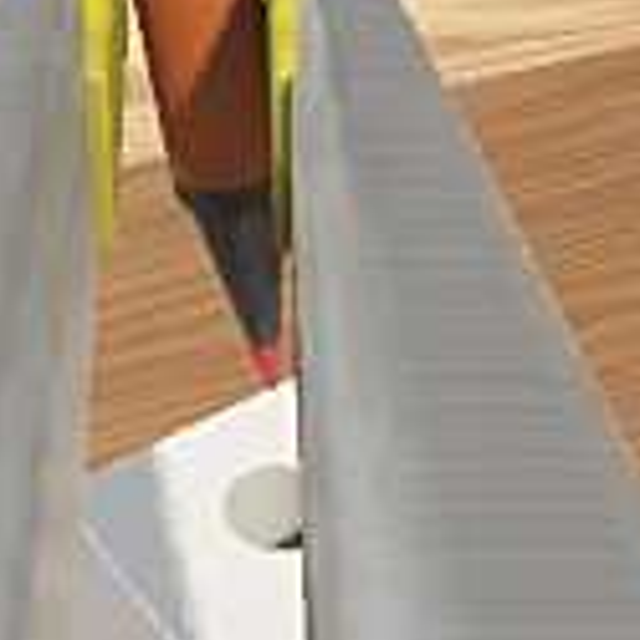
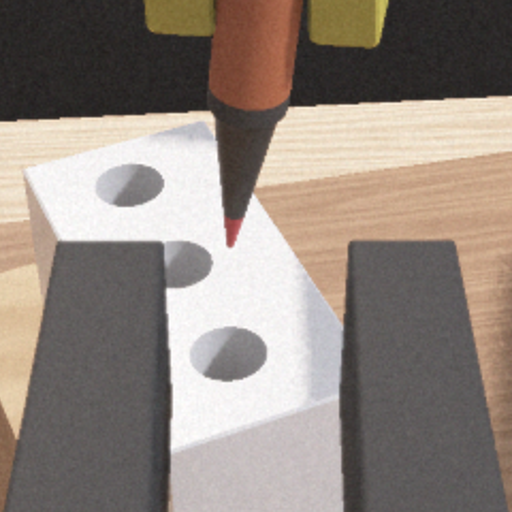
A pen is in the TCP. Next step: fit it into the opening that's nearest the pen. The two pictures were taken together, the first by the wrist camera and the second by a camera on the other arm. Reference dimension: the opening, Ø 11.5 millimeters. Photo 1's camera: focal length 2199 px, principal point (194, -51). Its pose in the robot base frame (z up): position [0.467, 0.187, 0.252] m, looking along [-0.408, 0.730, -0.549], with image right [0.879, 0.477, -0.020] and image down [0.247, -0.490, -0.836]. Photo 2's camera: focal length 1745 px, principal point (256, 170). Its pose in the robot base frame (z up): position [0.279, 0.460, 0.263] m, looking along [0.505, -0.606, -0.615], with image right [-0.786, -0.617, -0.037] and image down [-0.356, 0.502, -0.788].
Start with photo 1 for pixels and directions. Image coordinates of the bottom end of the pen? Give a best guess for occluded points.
(273, 385)

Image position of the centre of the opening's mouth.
(280, 507)

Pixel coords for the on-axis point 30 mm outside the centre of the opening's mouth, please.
(281, 279)

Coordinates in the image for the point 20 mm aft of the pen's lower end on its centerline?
(242, 223)

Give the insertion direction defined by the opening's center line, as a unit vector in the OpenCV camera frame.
[0.02, 0.84, 0.55]

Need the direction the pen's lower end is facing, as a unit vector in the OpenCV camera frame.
[0.16, 0.83, 0.54]

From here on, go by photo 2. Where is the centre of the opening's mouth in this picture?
(228, 353)

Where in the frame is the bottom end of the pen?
(230, 245)

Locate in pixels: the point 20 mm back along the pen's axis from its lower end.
(243, 134)

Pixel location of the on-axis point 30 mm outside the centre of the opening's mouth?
(217, 192)

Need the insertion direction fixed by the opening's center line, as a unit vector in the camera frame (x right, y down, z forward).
[0.04, 0.79, 0.61]

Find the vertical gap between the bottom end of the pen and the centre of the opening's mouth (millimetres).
18.7

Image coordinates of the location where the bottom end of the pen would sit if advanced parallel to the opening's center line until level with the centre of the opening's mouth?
(236, 343)

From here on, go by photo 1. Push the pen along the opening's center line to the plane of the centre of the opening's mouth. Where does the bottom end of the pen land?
(273, 523)

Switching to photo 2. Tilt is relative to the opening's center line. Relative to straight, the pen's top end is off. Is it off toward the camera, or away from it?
toward

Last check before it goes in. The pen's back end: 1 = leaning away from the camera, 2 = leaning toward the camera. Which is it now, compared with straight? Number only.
2

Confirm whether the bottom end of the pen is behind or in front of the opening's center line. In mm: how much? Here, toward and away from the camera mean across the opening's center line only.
1.9 mm behind

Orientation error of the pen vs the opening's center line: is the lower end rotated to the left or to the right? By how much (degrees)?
8° left

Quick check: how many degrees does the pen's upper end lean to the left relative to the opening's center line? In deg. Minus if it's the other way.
-8
